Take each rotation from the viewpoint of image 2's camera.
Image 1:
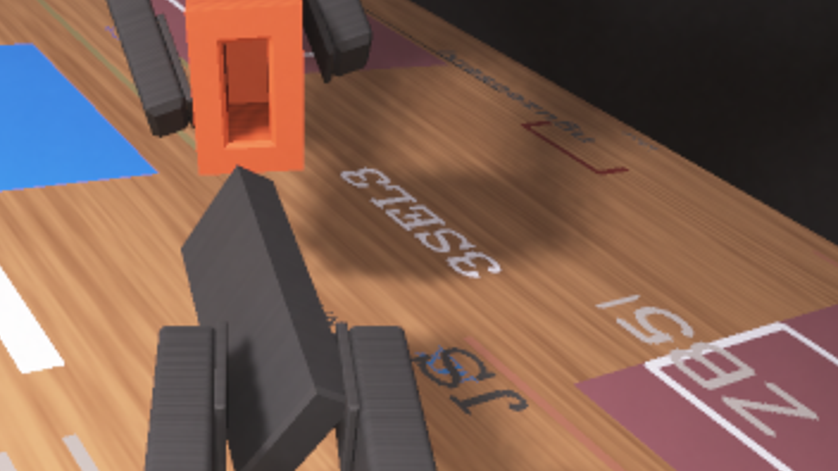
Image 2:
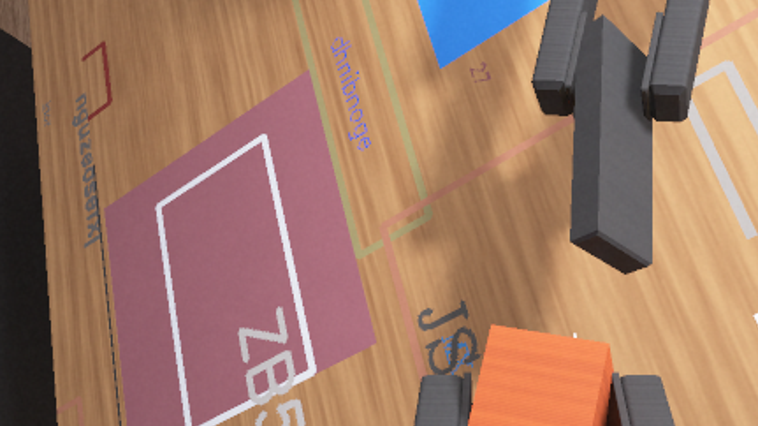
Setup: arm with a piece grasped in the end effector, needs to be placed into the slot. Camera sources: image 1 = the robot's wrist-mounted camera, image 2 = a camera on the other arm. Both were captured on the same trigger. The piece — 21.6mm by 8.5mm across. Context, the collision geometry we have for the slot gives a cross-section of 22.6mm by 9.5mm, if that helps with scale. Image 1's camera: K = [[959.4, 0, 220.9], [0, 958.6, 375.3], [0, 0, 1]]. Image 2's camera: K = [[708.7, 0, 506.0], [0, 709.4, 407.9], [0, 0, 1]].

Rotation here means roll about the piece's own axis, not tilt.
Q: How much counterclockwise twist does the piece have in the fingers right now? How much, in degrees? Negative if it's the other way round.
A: 32
